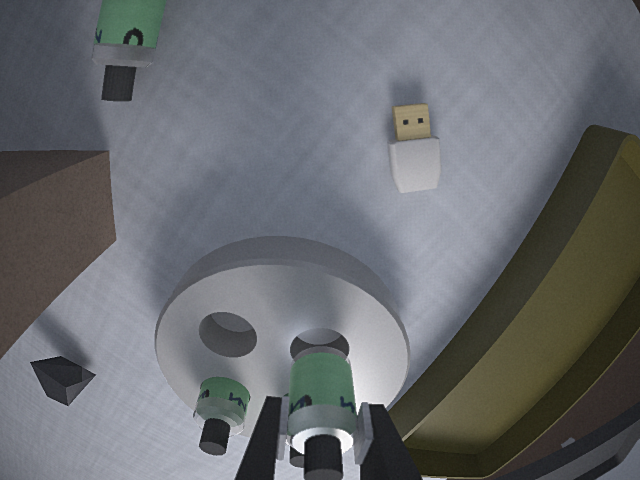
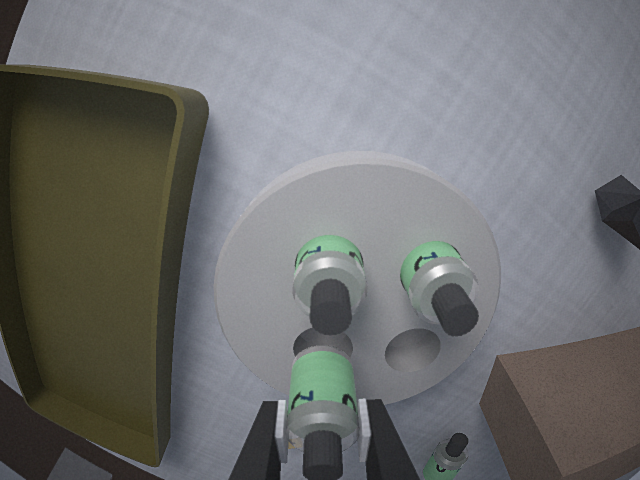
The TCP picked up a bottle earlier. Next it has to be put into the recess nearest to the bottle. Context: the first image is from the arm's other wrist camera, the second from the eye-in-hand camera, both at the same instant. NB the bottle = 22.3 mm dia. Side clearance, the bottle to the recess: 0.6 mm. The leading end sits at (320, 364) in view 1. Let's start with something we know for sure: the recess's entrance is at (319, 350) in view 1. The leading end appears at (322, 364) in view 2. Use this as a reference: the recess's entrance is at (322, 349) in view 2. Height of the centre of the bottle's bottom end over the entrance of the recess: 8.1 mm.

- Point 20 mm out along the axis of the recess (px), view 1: (320, 388)
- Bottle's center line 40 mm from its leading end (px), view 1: (323, 457)
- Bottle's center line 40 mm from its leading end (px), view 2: (322, 454)
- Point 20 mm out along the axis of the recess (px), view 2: (322, 386)
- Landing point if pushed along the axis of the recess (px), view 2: (322, 350)
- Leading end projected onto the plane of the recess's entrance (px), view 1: (320, 349)
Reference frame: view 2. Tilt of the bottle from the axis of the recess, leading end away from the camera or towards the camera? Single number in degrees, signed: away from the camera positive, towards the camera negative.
0
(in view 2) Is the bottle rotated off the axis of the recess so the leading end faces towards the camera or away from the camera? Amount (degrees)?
0°
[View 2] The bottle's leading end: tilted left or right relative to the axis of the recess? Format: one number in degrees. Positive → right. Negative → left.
0
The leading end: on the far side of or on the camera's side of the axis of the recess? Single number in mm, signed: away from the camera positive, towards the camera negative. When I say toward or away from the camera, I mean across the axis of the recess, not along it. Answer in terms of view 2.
0.5
